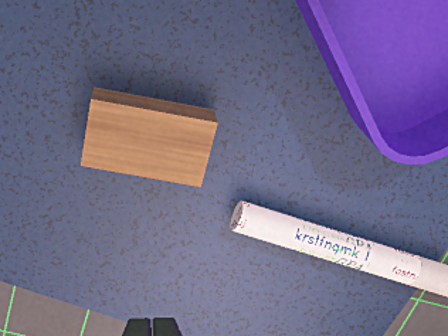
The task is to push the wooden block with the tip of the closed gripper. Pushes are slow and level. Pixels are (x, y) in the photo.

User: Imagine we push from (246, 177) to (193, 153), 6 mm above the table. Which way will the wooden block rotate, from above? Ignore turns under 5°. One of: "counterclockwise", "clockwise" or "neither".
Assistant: neither
